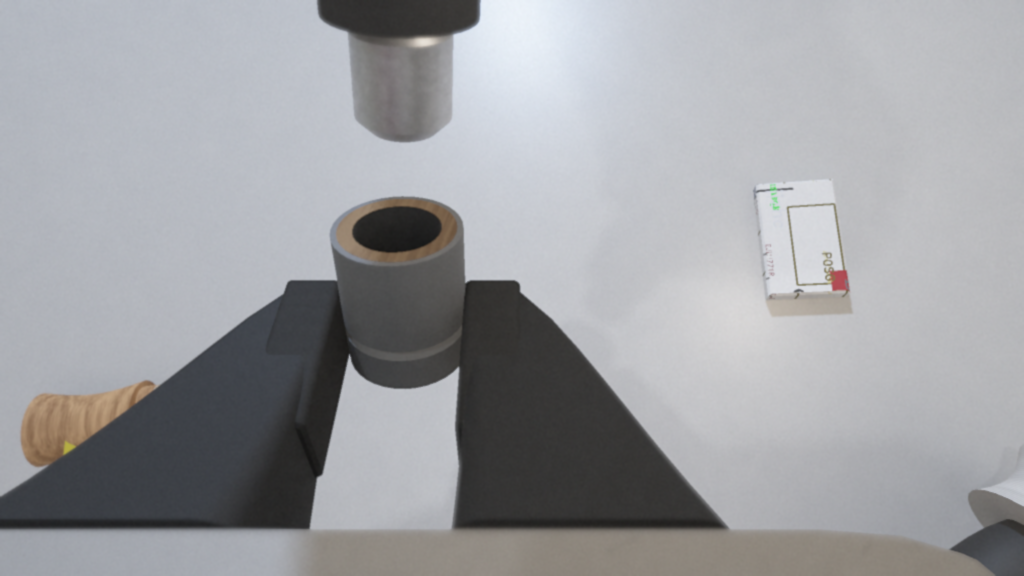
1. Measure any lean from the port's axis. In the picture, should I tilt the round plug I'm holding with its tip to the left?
No

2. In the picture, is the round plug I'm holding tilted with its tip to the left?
Yes

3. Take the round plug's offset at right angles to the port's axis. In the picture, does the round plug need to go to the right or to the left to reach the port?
It needs to go to the left.

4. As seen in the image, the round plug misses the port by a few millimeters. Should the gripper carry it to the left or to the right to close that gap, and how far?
To the left, 2 mm
